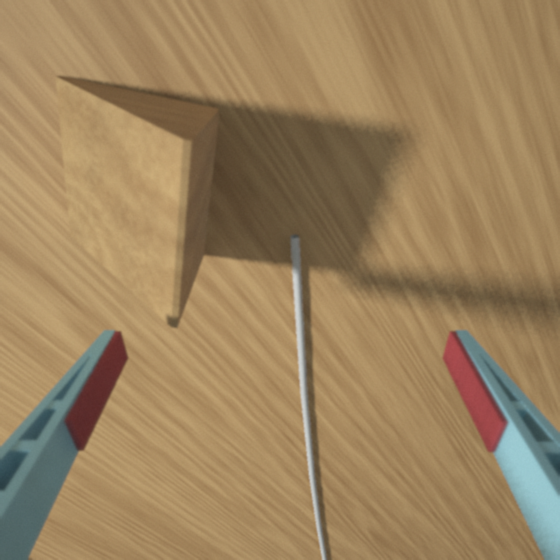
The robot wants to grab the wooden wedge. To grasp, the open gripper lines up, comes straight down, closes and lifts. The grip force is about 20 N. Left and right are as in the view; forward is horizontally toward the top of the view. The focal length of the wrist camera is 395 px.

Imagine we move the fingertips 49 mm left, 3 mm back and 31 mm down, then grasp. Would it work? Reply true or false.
false

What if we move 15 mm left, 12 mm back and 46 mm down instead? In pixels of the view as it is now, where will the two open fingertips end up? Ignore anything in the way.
[133, 292] and [362, 292]

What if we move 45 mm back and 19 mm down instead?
[165, 399] and [403, 399]

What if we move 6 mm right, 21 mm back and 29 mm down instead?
[178, 335] and [422, 335]

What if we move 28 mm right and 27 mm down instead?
[231, 294] and [499, 294]

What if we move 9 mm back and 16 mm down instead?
[147, 333] and [422, 333]

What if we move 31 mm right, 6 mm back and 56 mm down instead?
[246, 267] and [470, 266]

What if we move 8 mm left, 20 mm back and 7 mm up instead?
[106, 407] and [413, 407]
